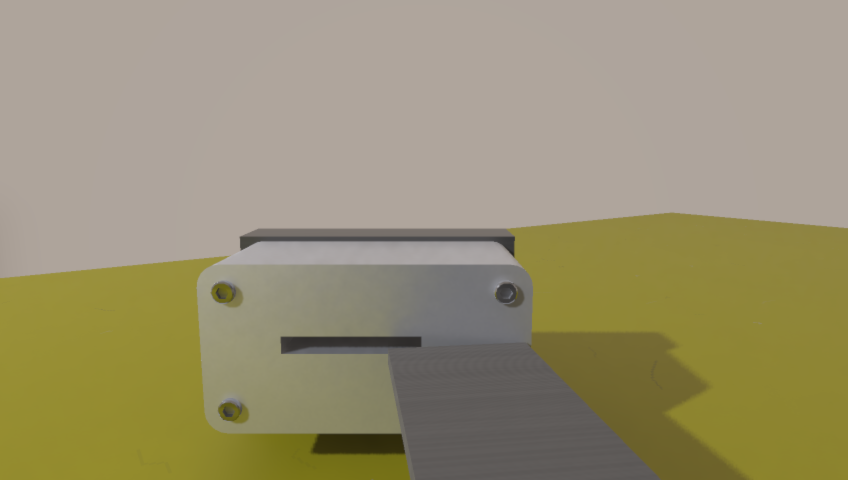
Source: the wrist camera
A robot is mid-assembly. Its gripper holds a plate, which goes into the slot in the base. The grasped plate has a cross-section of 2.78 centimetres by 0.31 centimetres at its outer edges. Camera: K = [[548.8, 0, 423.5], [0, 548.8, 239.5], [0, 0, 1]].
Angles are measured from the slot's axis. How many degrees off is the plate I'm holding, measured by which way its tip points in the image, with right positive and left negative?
-8°

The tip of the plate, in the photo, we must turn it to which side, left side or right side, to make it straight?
right

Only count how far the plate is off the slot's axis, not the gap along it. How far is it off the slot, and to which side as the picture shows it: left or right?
21.4 mm to the right

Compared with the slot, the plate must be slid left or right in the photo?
Left

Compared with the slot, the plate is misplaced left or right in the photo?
Right
